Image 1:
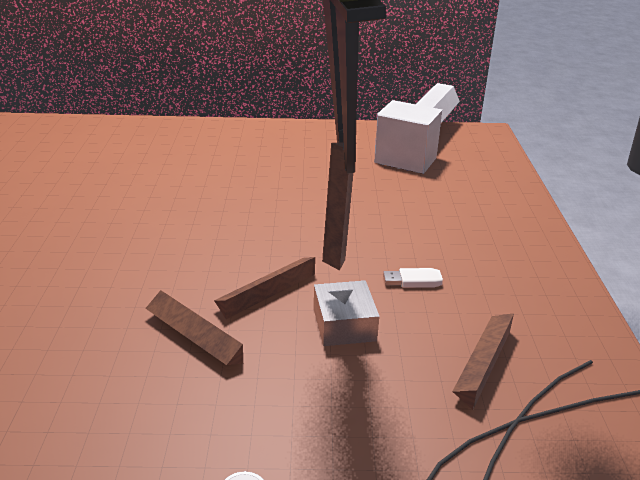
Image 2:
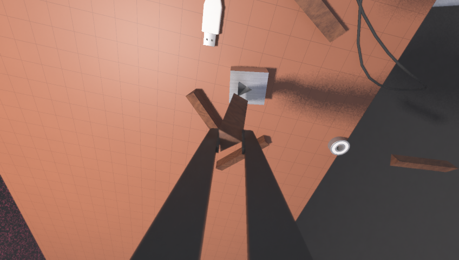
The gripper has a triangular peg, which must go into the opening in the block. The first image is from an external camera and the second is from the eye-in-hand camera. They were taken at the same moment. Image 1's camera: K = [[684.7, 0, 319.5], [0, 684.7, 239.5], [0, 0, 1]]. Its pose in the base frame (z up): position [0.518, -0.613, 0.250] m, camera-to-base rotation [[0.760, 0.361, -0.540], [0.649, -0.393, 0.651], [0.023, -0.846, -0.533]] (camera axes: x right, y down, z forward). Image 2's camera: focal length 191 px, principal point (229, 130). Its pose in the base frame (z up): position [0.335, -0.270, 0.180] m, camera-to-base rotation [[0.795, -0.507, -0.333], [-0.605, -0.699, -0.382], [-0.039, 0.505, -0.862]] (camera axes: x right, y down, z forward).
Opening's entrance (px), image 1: (342, 295)
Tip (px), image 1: (335, 263)
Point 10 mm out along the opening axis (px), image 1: (342, 282)
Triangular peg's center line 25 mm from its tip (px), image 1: (338, 228)
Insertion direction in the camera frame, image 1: [-0.02, 0.85, 0.53]
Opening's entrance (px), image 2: (242, 89)
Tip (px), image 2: (238, 100)
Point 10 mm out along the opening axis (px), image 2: (242, 92)
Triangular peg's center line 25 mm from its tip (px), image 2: (236, 109)
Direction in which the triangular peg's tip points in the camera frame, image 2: [0.13, -0.44, 0.89]
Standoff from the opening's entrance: 22 mm
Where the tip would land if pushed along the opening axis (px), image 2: (238, 93)
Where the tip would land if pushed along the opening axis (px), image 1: (334, 291)
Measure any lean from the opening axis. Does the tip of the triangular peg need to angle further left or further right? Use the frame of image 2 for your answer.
Further left
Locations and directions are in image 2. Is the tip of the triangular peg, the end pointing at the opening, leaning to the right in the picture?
Yes
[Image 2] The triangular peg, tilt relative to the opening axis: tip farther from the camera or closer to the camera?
Farther
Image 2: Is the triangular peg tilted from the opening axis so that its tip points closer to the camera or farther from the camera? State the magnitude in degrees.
4° farther
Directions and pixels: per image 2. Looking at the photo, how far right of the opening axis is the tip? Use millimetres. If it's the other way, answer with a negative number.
-4
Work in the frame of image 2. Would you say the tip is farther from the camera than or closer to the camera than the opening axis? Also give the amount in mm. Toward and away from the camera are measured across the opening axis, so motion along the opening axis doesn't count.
4 mm farther
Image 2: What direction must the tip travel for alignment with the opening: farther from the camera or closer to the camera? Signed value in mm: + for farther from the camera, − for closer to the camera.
-4
